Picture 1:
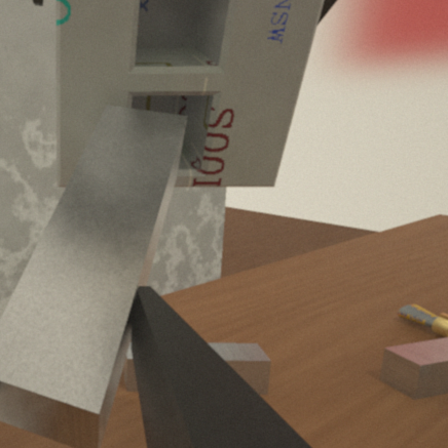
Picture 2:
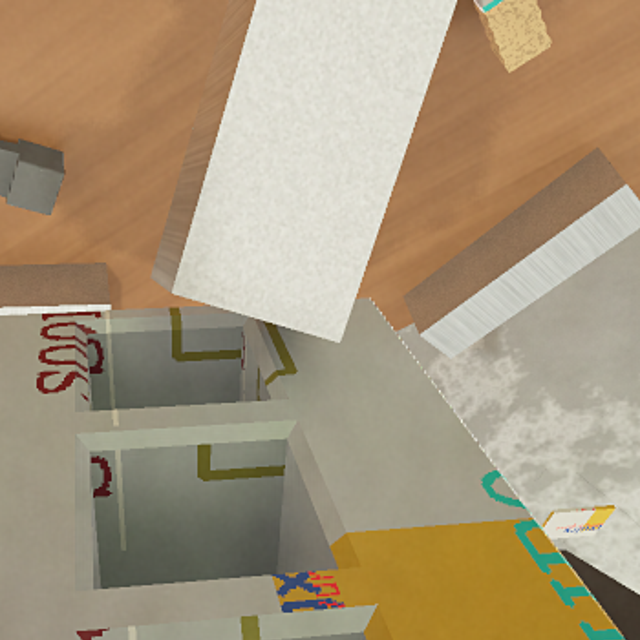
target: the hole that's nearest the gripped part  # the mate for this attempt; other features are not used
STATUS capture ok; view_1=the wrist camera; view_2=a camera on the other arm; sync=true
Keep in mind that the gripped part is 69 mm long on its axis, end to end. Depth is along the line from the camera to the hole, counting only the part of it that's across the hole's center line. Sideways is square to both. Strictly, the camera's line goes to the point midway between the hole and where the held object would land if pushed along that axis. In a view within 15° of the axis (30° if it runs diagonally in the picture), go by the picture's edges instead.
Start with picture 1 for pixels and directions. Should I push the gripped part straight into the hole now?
Not yet. Tilt the gripped part's tail end 25.1 deg right and 6.1 deg toward the camera, pivoting on its tip. Move the gripped part 6.3 mm right and 3.9 mm away from the camera. Then push it straight in.
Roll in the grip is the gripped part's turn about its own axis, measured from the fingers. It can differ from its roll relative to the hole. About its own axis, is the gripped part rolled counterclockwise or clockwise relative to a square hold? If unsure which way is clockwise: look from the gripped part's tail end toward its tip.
counterclockwise
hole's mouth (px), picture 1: (168,135)
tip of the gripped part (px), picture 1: (142,143)
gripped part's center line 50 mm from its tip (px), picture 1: (79,312)
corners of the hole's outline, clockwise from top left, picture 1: (132,97), (215,96), (202,171), (126,171)
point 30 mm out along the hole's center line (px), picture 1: (197,188)
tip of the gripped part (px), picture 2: (238,308)
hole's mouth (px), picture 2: (173,356)
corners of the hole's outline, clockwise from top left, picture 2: (85,324), (243,316), (274,393), (87,404)
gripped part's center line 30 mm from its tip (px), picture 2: (325,27)
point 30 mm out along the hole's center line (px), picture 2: (168,73)
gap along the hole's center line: 5.8 mm
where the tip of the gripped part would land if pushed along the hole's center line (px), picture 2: (236,354)
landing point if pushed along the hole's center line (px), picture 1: (139,134)
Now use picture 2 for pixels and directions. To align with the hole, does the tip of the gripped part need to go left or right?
left
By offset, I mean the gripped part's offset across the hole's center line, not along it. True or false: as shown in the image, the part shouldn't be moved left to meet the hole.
False
